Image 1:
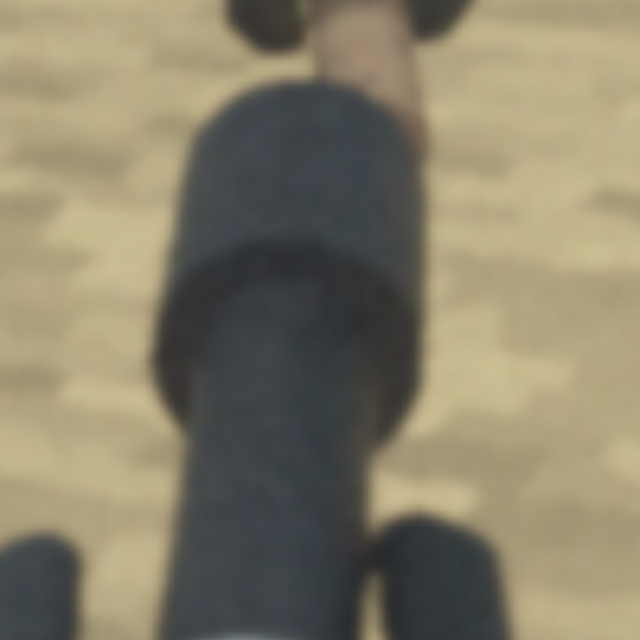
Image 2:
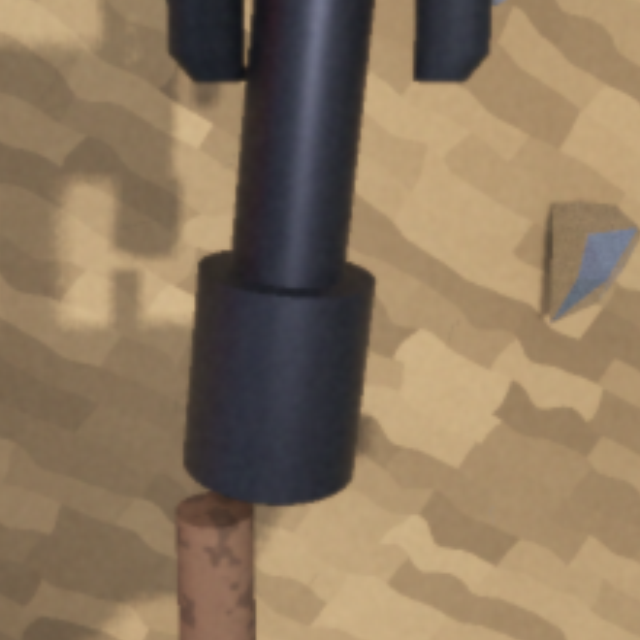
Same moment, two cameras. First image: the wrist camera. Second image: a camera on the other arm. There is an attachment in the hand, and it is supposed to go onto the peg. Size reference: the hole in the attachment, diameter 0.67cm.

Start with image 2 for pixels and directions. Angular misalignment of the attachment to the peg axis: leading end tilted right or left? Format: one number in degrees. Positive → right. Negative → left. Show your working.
Leading end at (268, 466)
30 mm back along its center line: (305, 82)
If it were straight, that would be at (265, 80)
The difference has a component of 40.6 px right
At about 13.92 px/mm, that's 40.6 / 13.92 = 2.9 mm
Its tail end leans asin(2.9 / 30) = 6° that way, so its leading end points left
So: -6

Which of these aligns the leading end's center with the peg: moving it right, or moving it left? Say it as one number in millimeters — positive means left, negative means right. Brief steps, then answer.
Leading end at (268, 466), peg at (214, 509)
Gap along the axis ≈ 3.6 mm
Pushed straight on, it lands at (268, 509)
Its miss has a component of 53.7 px right
Scale that way ≈ 12.74 px/mm
Offset = 53.7 / 12.74 = 4.2 mm
So: 4.2
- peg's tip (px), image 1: (377, 149)
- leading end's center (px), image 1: (304, 184)
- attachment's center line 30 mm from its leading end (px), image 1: (268, 561)
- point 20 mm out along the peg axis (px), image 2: (209, 263)
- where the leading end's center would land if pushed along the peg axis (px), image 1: (301, 150)

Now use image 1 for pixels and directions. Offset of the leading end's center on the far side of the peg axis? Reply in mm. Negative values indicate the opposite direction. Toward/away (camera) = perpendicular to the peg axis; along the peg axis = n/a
-0.6

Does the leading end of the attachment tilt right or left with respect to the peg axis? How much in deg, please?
right, 6°

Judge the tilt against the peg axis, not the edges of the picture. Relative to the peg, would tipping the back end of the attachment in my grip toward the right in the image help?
Yes
